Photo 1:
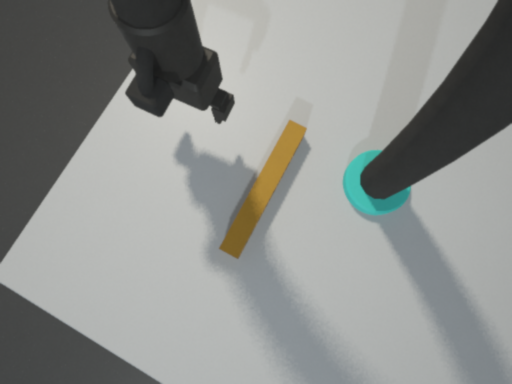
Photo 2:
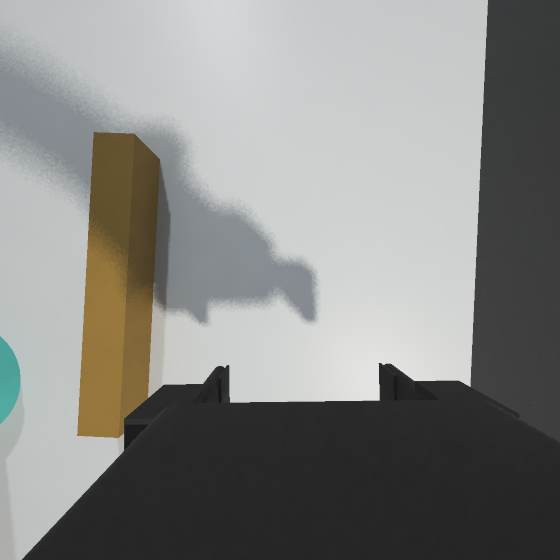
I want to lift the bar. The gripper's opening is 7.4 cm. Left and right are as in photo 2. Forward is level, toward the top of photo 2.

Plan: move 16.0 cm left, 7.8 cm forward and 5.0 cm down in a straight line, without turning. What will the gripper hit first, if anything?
The bar
